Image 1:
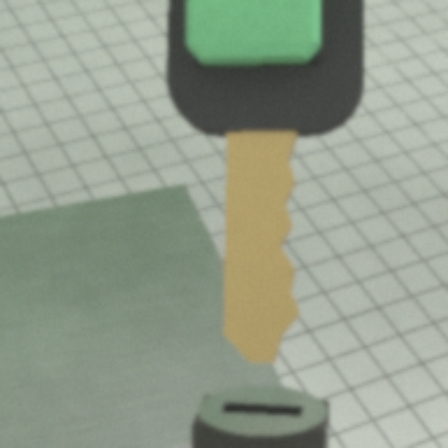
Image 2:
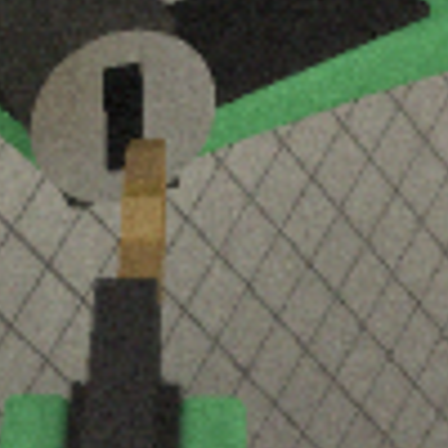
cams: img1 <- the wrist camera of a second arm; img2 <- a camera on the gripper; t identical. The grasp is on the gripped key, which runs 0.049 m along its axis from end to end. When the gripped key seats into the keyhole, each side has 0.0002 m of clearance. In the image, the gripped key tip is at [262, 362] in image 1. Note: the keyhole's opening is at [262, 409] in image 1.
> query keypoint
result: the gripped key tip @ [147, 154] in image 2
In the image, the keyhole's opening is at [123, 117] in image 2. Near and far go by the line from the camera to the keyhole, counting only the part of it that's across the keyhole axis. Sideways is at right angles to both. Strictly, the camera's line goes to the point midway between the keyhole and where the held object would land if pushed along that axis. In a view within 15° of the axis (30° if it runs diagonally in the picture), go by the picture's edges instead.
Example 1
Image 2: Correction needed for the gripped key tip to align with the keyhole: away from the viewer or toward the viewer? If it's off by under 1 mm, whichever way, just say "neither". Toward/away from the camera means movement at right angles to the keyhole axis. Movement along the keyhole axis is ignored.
neither

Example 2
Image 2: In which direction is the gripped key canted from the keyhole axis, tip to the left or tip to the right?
Right

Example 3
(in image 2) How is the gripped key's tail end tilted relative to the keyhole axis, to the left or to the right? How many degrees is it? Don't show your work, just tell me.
Left, 19.8 degrees
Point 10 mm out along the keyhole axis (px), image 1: [263, 324]
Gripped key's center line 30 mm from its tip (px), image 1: [265, 99]
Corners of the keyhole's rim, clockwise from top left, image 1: [224, 402], [303, 406], [301, 416], [220, 412]
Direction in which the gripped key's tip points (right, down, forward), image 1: [-0.01, 0.99, -0.17]
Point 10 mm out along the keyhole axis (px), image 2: [168, 185]
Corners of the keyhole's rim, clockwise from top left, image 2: [102, 68], [141, 60], [144, 165], [106, 173]
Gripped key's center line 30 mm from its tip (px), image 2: [130, 428]
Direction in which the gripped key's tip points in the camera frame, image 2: [0.07, -0.42, 0.90]
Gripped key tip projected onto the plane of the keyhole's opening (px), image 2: [123, 117]
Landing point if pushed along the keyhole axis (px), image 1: [262, 409]
